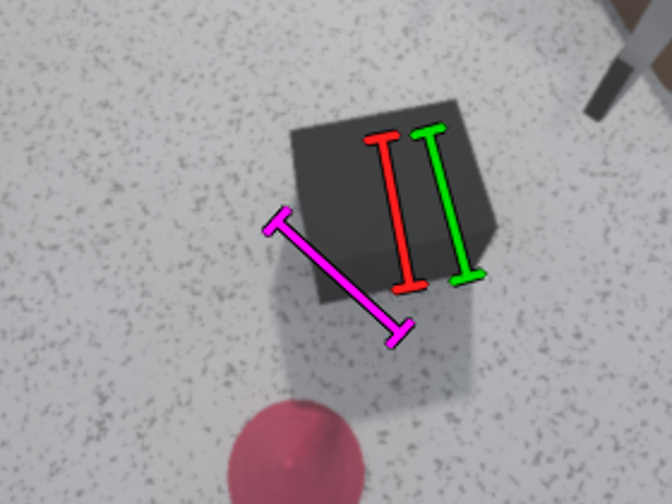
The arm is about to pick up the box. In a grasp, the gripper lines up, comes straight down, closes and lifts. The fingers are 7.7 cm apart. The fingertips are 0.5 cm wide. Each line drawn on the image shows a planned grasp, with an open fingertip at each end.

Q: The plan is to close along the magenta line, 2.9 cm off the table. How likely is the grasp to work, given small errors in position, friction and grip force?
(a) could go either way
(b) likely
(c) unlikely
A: c
